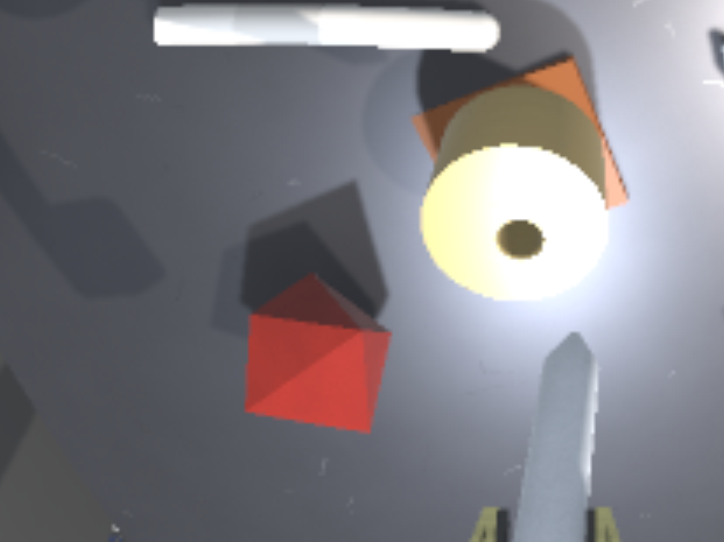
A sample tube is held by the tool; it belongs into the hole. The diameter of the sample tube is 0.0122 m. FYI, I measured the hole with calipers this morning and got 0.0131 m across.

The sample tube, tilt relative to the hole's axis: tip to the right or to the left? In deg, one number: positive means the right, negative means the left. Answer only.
5

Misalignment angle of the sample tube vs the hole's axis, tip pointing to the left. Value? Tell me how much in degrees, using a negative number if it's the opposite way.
-5

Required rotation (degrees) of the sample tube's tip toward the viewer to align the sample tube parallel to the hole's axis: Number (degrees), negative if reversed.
5

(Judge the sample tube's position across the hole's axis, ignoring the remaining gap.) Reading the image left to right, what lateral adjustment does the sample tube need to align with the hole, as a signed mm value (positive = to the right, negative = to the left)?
-15.2 mm

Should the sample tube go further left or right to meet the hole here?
left

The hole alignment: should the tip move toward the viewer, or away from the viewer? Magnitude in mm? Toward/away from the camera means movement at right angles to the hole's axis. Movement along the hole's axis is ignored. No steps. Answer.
away, 11.5 mm

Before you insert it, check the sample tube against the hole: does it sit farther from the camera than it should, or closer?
Closer
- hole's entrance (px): [520, 240]
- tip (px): [574, 337]
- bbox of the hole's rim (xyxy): [497, 221, 542, 258]
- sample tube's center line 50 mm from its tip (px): [553, 506]
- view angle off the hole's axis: 36°
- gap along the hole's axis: 53.1 mm
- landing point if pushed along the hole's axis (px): [575, 209]
